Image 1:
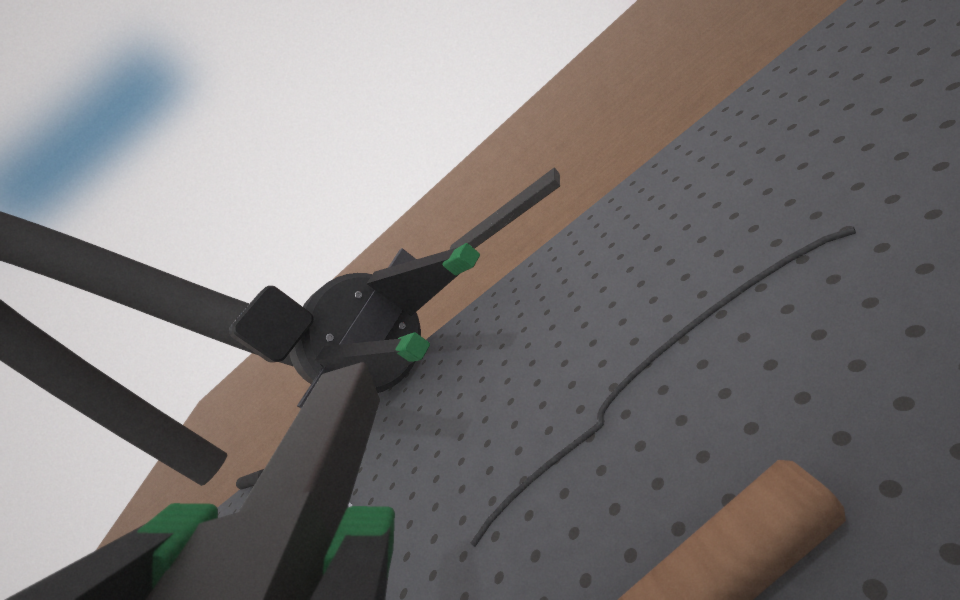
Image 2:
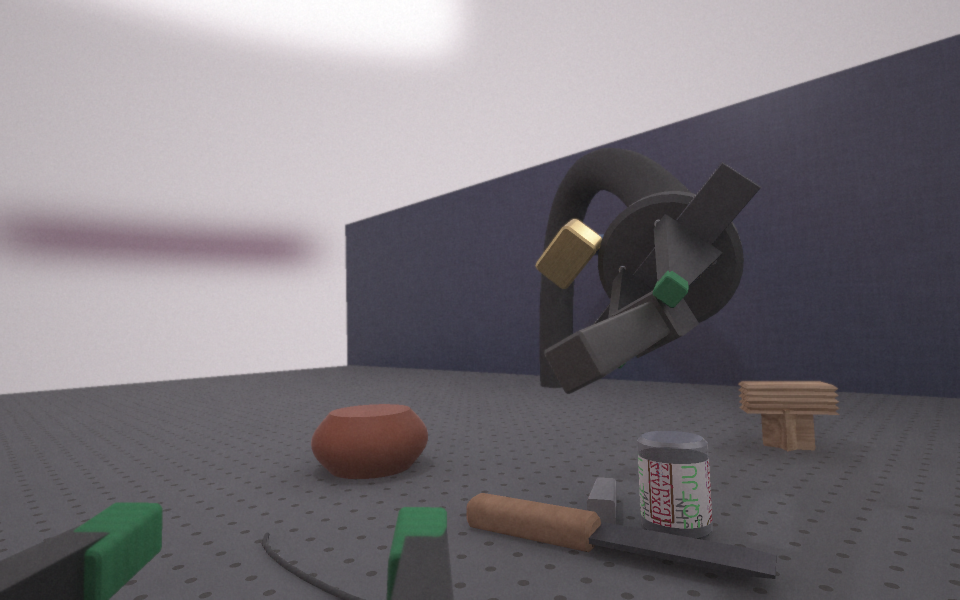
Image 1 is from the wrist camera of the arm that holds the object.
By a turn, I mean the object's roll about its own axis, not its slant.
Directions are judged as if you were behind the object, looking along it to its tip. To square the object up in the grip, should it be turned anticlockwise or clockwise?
clockwise
